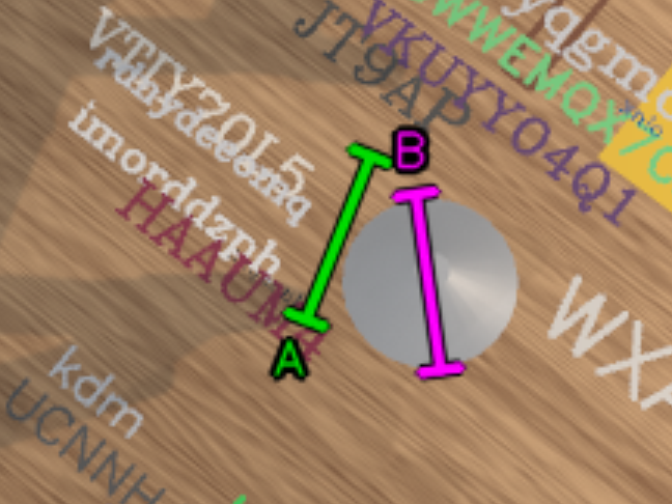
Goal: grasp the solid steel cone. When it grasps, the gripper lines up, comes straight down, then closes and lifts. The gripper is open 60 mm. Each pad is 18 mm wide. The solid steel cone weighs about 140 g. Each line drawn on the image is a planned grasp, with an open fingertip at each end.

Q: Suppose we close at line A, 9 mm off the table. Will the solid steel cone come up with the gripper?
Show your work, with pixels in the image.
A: Open fingertips: (306, 319) and (370, 156)
Way in: clear.
Between the pads: nothing. They close 6 mm short of it.
Answer: No
